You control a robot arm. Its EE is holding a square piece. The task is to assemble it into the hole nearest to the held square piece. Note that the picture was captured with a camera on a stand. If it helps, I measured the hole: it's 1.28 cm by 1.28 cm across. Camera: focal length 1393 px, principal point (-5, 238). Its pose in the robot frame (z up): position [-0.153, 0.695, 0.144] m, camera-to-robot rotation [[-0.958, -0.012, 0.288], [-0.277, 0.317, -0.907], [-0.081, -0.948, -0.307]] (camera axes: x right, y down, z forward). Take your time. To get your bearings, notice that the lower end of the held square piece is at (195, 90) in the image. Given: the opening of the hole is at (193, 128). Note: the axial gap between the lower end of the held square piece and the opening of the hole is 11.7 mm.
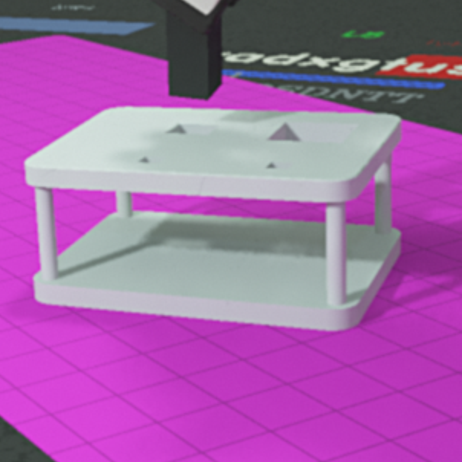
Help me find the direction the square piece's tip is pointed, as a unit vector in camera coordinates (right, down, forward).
[0.09, 0.87, 0.48]
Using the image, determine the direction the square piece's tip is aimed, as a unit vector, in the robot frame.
[0.04, -0.18, -0.98]
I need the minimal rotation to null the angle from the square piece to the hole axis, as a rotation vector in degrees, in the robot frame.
[11, 2, 0]
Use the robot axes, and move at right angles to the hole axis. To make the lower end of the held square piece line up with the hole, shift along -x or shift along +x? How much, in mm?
+x, 1.4 mm
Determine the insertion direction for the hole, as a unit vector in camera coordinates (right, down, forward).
[0.08, 0.95, 0.31]
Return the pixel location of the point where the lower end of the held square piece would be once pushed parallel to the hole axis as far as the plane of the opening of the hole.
(197, 129)
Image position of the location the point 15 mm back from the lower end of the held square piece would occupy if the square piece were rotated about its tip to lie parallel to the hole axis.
(193, 40)
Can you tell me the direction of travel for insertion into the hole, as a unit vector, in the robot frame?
[0.00, 0.00, -1.00]
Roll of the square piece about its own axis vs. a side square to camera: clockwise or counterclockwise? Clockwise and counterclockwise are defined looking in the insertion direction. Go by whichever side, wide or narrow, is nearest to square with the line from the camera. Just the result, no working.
Clockwise
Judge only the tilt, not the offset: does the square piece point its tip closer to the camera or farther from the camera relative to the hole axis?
Farther
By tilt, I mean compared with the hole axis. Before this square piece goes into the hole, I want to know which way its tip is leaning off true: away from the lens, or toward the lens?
Away from the lens
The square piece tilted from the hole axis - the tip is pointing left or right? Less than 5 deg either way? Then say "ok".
ok
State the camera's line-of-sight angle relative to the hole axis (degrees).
76 deg
